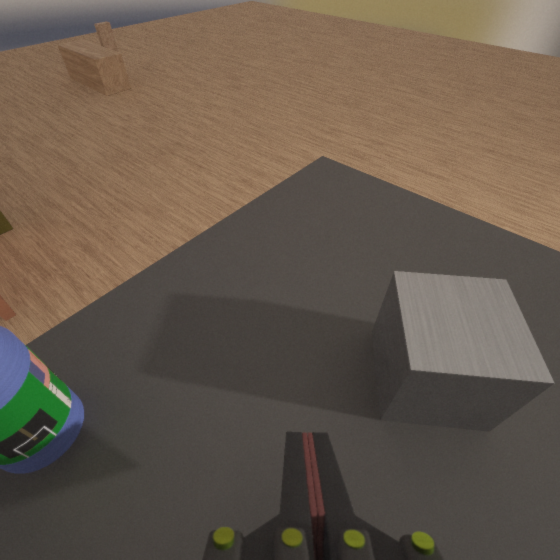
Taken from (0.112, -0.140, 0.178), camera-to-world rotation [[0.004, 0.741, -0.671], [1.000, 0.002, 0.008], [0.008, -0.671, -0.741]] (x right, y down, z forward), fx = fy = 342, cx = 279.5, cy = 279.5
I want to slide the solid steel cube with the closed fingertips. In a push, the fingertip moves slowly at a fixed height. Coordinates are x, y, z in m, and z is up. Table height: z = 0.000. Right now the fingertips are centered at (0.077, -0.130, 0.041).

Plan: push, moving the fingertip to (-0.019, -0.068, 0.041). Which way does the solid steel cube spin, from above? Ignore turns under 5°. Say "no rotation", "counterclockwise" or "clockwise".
clockwise
